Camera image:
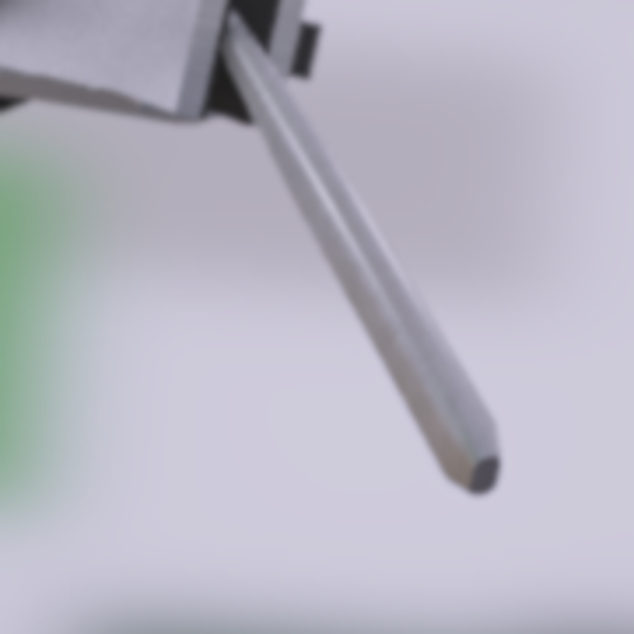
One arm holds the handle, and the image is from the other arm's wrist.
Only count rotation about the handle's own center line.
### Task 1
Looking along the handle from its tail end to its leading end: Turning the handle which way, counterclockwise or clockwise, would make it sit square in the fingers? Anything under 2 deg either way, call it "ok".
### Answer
Counterclockwise
